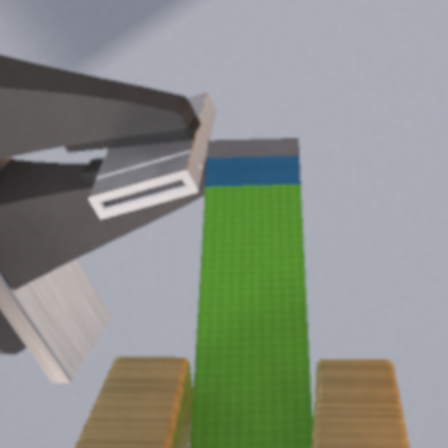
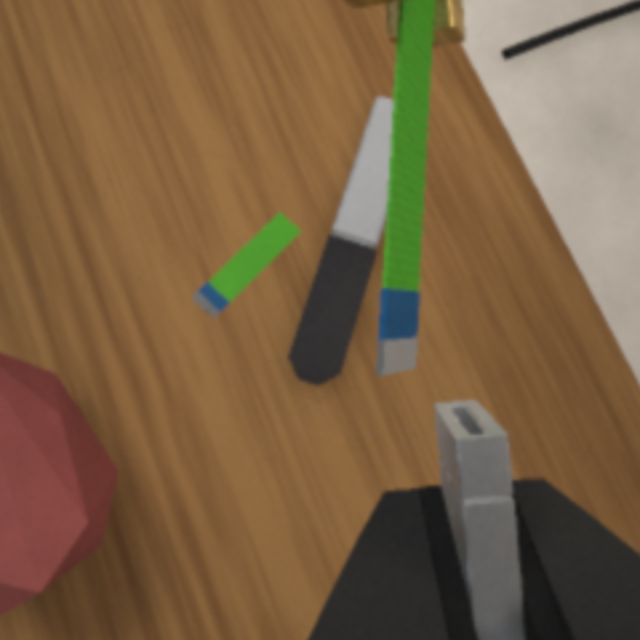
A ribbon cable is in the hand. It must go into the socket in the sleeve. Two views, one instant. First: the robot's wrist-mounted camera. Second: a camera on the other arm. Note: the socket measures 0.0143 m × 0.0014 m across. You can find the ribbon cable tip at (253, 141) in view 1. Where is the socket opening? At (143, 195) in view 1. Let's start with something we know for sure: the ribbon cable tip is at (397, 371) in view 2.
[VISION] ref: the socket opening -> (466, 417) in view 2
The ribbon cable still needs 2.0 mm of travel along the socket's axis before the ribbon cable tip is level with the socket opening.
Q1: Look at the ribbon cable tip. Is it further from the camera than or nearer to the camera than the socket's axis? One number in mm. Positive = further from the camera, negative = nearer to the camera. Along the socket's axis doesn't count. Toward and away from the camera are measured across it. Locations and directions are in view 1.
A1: -17
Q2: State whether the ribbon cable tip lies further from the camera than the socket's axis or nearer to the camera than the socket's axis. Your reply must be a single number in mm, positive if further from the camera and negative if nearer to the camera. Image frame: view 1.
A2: -17
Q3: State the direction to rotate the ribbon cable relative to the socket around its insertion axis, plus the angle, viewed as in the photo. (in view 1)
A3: counterclockwise, 21°
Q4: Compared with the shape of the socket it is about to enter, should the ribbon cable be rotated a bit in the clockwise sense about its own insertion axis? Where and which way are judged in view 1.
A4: No
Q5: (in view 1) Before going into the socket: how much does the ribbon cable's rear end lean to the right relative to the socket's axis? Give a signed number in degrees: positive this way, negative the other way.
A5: 7
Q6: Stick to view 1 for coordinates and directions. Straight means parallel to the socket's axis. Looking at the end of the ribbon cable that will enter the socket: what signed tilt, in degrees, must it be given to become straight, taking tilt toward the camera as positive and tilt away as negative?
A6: -6°
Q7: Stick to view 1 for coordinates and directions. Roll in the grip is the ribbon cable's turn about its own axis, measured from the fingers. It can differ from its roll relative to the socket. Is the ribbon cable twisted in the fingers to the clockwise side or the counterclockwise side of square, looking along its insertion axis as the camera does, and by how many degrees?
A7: the clockwise side, 2 degrees
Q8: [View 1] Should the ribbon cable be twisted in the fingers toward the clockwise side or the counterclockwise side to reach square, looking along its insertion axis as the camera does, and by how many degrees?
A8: the counterclockwise side, 2 degrees
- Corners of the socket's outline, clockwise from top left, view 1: (101, 203), (181, 180), (185, 186), (104, 209)
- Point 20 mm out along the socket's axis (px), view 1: (116, 280)
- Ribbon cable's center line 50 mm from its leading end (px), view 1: (252, 435)
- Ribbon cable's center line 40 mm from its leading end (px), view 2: (415, 52)
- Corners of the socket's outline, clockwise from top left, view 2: (450, 404), (463, 403), (486, 432), (471, 434)
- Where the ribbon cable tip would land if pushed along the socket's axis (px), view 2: (398, 387)
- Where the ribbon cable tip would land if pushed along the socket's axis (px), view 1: (254, 133)
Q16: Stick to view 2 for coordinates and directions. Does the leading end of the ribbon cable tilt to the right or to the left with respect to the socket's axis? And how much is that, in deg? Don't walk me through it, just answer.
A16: Left, 8°
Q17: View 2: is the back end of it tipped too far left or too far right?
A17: right
